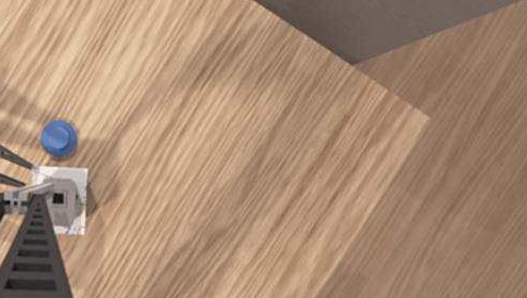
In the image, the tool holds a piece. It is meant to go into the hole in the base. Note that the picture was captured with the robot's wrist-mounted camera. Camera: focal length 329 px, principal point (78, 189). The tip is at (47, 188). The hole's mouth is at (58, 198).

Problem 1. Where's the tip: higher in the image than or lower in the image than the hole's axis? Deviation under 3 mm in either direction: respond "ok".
Higher
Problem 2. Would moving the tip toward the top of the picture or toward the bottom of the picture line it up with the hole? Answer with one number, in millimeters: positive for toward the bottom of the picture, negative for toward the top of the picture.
+10
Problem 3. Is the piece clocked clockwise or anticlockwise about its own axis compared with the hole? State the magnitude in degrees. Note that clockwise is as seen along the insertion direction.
Anticlockwise, 1 degree
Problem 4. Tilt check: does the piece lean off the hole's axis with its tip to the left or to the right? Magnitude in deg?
Right, 2 degrees
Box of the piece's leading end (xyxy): [41, 182, 54, 195]
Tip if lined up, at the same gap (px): (56, 201)
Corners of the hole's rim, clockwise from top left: (52, 192), (64, 193), (63, 204), (52, 204)
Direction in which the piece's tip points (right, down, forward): [0.02, -0.05, 1.00]
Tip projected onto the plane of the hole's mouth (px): (50, 187)
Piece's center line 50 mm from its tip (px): (39, 192)
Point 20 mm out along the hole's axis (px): (57, 200)
